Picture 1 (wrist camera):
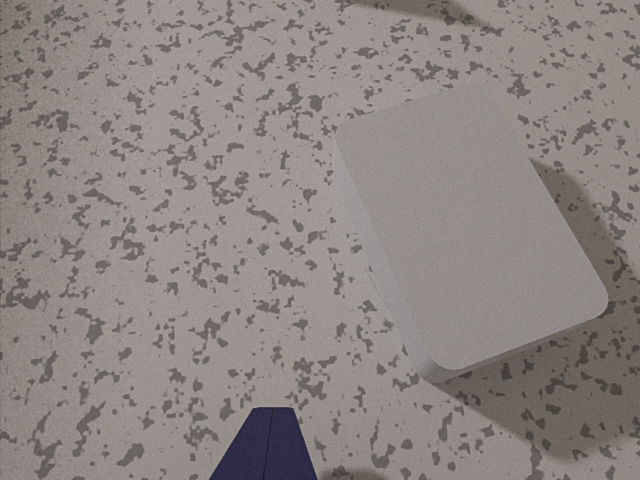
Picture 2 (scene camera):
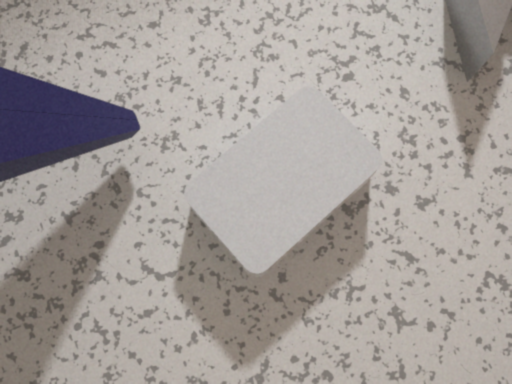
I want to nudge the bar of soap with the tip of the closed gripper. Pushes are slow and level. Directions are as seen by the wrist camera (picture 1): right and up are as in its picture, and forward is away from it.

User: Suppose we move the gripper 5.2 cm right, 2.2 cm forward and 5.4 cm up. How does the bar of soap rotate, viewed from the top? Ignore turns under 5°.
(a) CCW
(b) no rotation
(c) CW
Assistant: b

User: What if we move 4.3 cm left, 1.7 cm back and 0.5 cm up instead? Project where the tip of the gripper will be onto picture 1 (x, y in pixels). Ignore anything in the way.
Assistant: (81, 420)

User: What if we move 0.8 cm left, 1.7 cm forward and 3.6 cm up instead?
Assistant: (252, 277)
